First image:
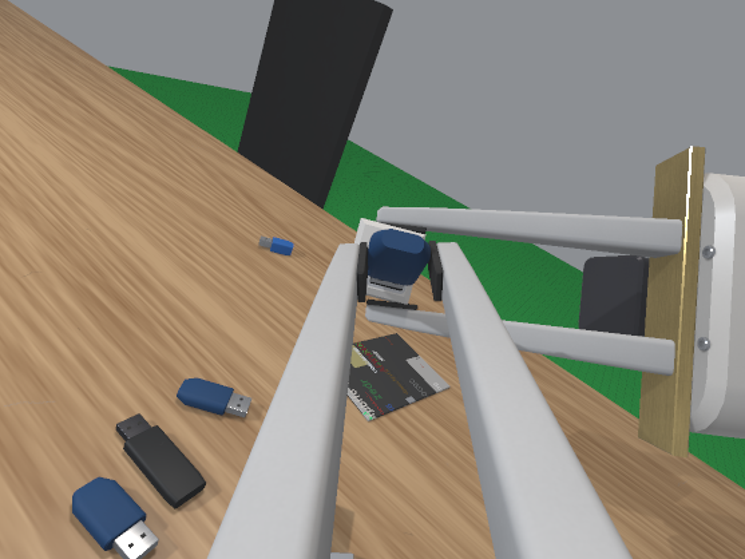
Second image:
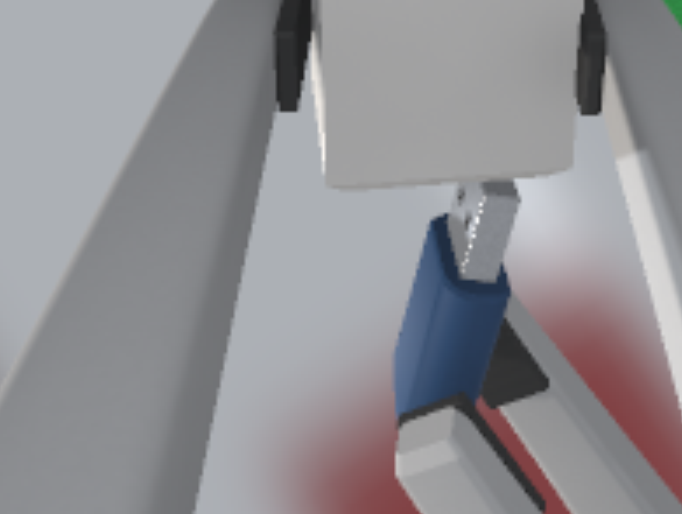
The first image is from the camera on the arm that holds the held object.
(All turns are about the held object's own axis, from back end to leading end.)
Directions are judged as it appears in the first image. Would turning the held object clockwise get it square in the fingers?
No
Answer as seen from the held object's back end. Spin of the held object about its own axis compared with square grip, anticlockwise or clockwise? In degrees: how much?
Clockwise, 13°
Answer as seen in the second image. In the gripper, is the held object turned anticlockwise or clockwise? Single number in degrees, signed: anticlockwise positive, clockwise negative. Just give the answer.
+13
